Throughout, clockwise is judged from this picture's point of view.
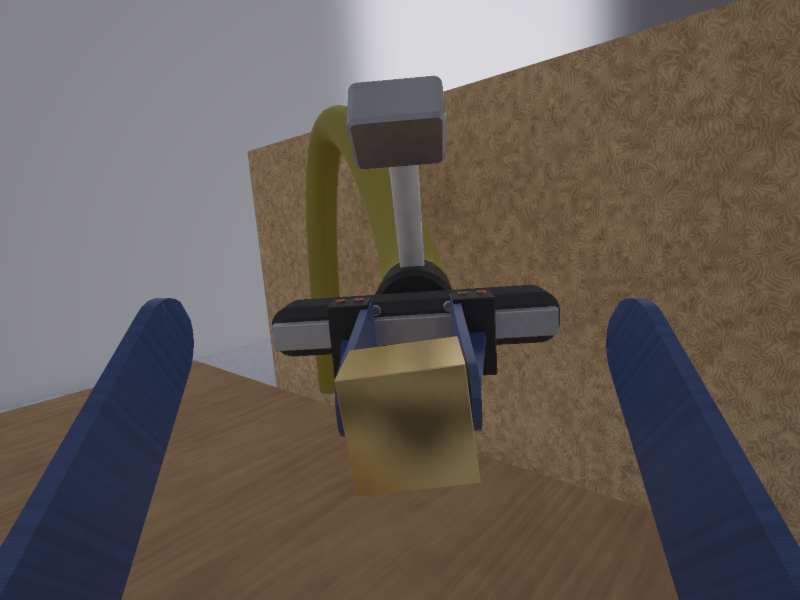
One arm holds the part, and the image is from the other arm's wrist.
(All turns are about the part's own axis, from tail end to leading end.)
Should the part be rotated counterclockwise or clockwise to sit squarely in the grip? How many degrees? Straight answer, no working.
Clockwise, 4°

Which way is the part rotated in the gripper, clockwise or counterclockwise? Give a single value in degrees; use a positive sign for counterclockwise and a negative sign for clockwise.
4
